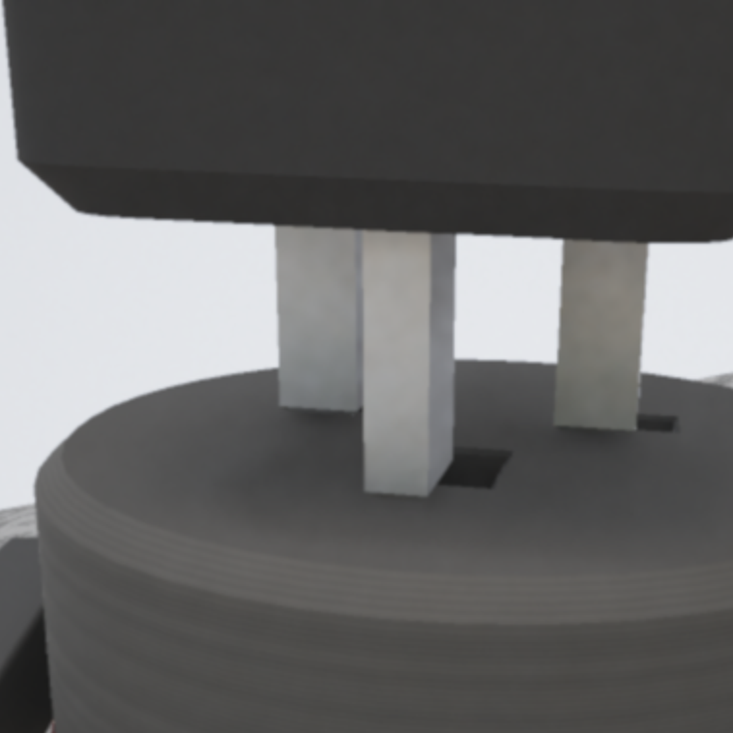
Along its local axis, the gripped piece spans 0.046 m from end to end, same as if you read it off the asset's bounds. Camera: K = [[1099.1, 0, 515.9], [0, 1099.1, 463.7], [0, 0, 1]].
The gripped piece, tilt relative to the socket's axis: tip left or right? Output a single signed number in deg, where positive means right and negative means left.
0.1
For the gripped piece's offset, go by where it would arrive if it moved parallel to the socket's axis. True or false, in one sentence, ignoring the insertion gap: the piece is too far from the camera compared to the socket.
False, it is not too far from the camera.
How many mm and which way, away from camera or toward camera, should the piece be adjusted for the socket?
5.0 mm away from the camera.
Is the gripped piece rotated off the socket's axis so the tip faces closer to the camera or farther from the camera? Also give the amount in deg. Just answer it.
1.4° farther
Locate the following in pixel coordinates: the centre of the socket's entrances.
(480, 439)
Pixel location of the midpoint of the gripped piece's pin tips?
(434, 450)
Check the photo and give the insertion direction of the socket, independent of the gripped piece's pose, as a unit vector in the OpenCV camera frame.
[-0.04, 0.96, 0.27]
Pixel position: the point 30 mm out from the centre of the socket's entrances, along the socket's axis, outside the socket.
(492, 19)
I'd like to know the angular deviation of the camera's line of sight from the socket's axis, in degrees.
75.5
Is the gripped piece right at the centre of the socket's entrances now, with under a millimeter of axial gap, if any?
Yes
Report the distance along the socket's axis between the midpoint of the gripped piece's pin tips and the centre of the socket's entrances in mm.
0.4 mm
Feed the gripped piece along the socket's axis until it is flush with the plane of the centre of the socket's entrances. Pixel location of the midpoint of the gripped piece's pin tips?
(434, 456)
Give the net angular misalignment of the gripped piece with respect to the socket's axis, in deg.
1.4
